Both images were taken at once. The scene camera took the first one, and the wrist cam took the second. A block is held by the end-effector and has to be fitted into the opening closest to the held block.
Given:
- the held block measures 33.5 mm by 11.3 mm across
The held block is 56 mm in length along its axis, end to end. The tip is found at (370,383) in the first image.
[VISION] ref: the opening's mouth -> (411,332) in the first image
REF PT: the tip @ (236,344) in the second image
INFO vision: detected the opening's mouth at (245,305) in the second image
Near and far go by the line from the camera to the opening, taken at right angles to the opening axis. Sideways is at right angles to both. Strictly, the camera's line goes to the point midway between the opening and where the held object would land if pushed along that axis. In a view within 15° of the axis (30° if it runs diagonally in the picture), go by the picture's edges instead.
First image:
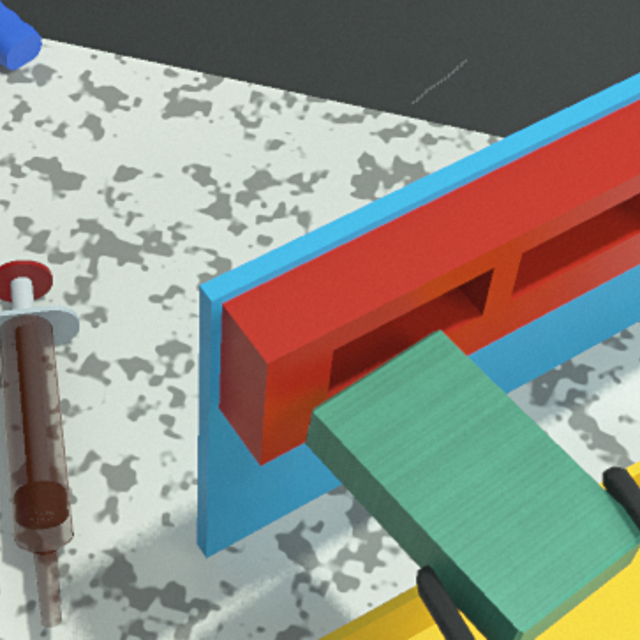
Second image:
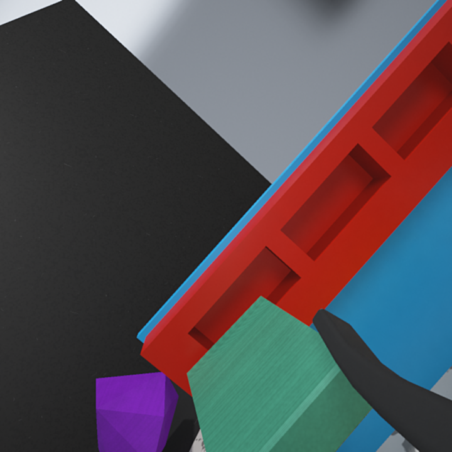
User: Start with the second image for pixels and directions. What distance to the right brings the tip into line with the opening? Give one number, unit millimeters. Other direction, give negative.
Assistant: 7.6
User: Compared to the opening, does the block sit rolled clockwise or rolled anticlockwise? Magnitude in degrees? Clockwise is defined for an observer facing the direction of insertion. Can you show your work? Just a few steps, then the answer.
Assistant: Across its tip, its midline runs from (200,382) to (269,309)
Matched to the opening, that would run from (203,384) to (267,306)
So it's rolled about 4° clockwise
Final answer: clockwise, 4 degrees
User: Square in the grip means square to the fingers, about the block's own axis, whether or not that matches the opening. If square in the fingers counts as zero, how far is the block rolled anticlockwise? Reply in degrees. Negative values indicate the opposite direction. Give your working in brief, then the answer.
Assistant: Across its tip, its midline runs from (200,382) to (269,309)
Square in the fingers, that would run from (212,389) to (259,301)
So it's rolled about 16° clockwise
Final answer: -16
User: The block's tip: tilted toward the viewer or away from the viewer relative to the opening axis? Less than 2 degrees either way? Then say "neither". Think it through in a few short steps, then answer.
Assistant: If it were straight, the block would be seen about 23° from end-on
It's seen about 22° from end-on
Its tail end leans 23 - 22 = 1° toward the viewer, so its tip points away from the viewer
Final answer: neither
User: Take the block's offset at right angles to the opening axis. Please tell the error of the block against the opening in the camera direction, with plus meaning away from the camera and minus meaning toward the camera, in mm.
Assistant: +9.9 mm
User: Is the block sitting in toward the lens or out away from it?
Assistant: out
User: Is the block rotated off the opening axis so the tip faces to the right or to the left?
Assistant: left
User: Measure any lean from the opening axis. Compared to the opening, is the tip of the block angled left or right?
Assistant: Left.
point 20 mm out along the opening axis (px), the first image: (472,406)
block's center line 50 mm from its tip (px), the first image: (553,570)
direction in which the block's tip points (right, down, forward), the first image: [-0.62, -0.63, 0.47]
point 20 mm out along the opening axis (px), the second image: (255,325)
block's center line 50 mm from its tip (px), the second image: (293,426)
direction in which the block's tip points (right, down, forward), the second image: [-0.20, 0.00, 0.98]
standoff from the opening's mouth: 3.0 mm
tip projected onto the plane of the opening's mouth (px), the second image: (234,341)
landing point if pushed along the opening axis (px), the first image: (361,372)
